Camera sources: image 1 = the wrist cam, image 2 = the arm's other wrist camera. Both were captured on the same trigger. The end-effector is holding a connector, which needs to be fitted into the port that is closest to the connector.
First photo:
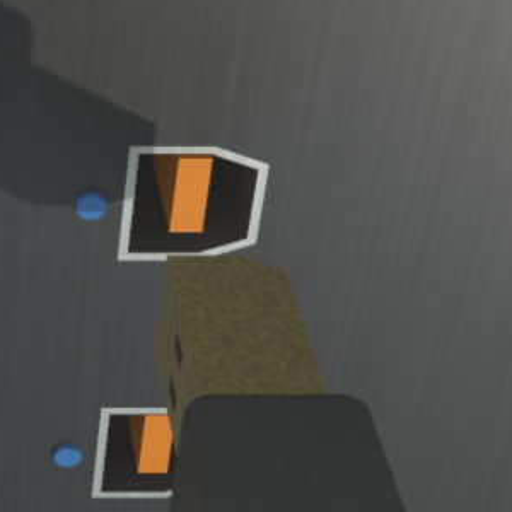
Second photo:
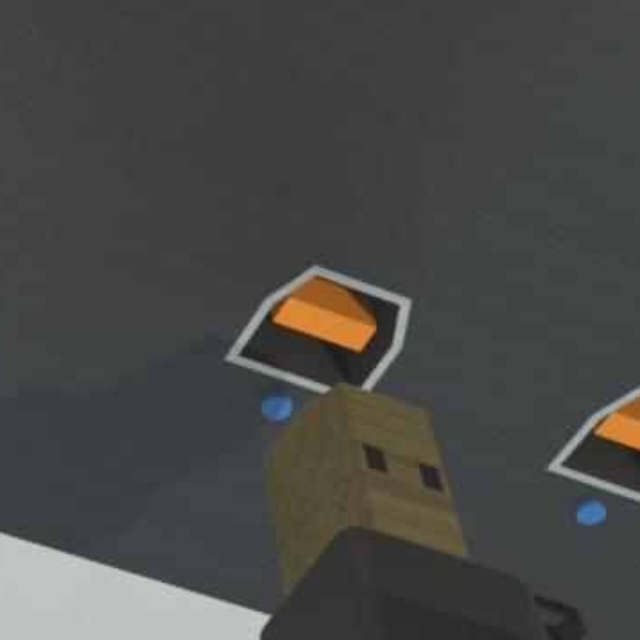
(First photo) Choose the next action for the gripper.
It's lined up and straight, so slide it straight in.
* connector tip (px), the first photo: (218, 300)
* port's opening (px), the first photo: (192, 204)
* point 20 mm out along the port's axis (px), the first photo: (259, 452)
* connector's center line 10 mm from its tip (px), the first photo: (254, 432)
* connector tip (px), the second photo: (351, 434)
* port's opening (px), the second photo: (327, 333)
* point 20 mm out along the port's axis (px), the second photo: (389, 594)
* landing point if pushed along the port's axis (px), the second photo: (327, 333)
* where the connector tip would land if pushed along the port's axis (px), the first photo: (193, 204)
